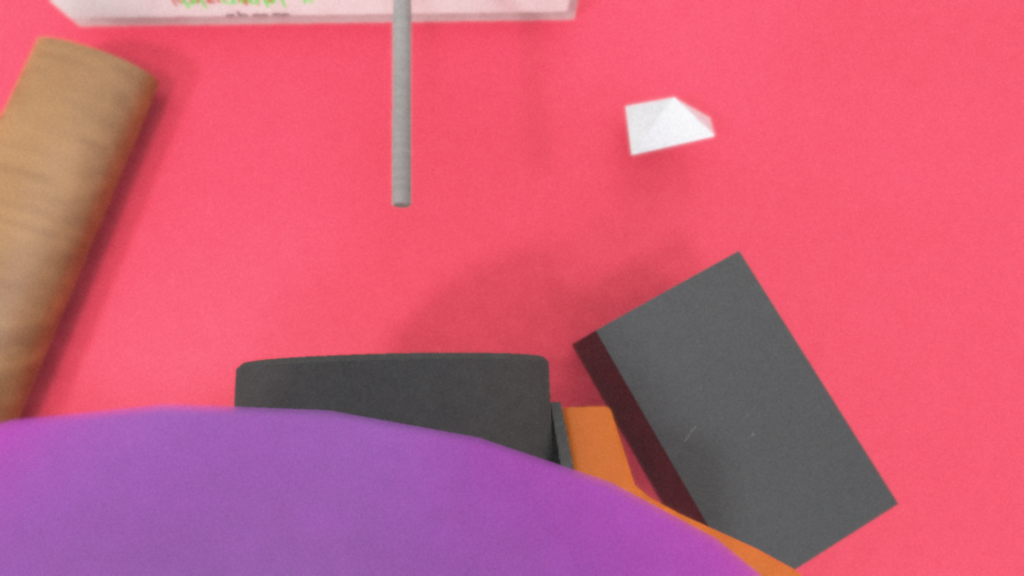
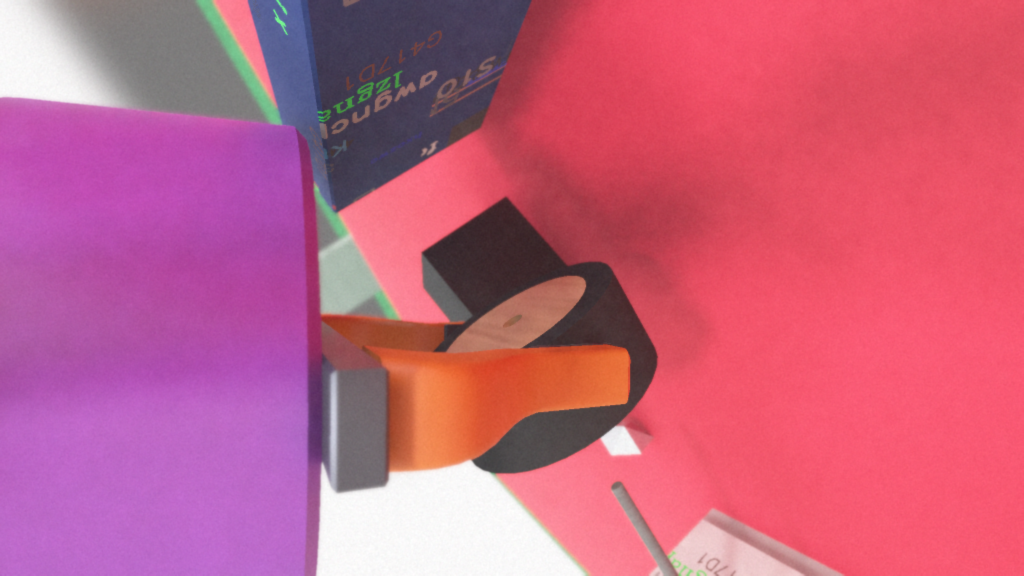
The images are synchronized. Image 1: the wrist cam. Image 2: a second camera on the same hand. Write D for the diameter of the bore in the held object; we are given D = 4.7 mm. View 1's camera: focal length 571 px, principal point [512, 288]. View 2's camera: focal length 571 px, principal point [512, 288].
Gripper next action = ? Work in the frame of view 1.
It's lined up and straight, so guide it straight on.
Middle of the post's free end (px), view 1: [401, 205]
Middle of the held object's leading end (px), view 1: [400, 361]
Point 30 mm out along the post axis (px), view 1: [401, 391]
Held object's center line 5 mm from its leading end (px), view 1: [400, 394]
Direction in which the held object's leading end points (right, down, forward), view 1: [-0.03, -0.98, 0.17]
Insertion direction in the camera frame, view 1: [-0.03, -0.98, 0.17]
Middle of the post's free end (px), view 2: [615, 485]
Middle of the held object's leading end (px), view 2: [560, 399]
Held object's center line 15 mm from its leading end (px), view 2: [526, 343]
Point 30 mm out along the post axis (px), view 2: [552, 381]
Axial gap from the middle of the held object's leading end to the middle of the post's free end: 25.5 mm
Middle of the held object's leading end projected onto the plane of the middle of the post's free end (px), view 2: [614, 486]
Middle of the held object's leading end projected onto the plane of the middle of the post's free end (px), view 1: [400, 204]

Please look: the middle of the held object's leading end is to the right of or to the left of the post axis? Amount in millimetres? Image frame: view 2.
0.5 mm left
